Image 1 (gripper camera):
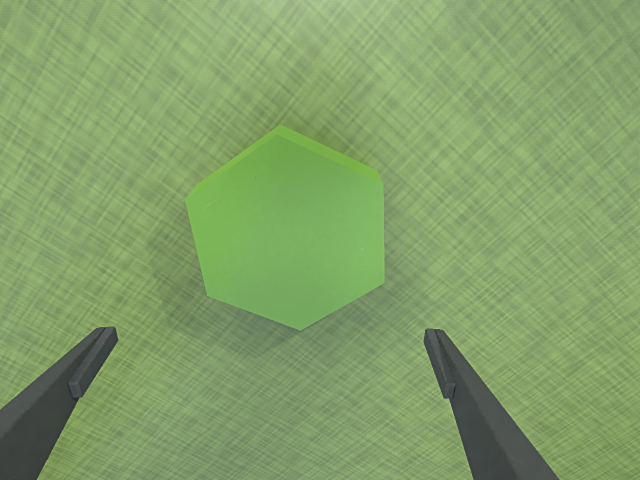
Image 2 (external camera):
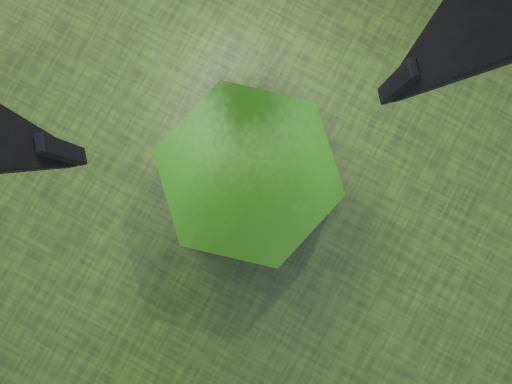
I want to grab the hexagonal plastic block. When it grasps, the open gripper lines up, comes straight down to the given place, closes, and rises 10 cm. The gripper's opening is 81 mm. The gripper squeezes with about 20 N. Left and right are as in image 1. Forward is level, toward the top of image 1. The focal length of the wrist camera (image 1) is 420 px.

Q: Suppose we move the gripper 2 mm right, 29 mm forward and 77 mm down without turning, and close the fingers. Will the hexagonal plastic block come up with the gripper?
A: No.

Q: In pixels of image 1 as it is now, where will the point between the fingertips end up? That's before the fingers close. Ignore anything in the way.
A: (289, 151)

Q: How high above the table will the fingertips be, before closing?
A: 8 mm
